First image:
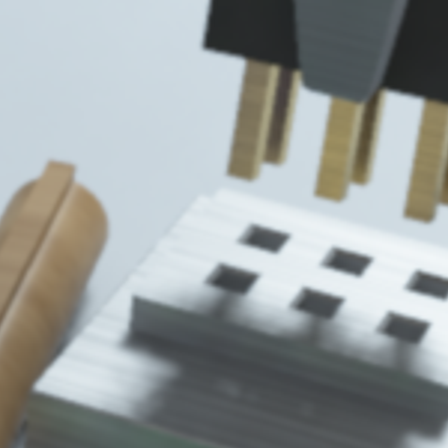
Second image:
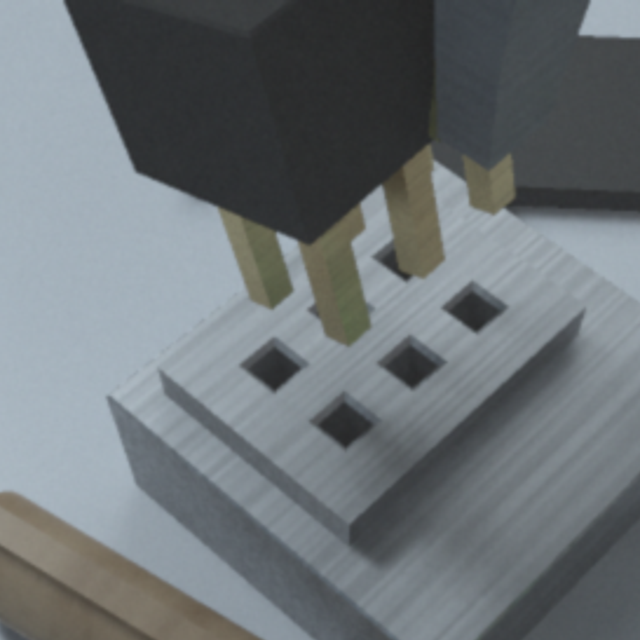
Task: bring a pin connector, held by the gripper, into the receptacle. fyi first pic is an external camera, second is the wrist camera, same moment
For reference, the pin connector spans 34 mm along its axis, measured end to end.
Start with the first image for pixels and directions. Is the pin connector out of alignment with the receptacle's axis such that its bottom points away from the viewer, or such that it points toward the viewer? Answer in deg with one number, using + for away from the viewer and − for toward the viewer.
-16

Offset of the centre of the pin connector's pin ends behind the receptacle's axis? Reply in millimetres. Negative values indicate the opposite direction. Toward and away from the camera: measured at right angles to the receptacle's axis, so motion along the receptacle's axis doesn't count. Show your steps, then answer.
The first image: bottom at (342, 189), receptacle at (332, 281)
The second image: bottom at (382, 248), receptacle at (376, 335)
Let g be the gap along the axis, d the offset away from the first image's camera, and s the offset to the right in the first image
s ≈ -0.2 mm
In the first image it looks 12.1 mm out along the axis: 0.86 g + 0.51 d = 12.1
In the second image it looks 0.3 mm across the axis (right is positive): -0.9 d + 0.43 s = 0.3
Solving: g = 14.3 mm, d = -0.4 mm
Answer: -0.4
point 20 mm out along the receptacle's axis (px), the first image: (349, 150)
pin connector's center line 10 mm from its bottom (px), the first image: (355, 115)
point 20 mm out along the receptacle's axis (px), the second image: (381, 204)
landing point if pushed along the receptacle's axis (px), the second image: (378, 338)
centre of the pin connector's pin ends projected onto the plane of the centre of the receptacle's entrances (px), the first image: (330, 283)
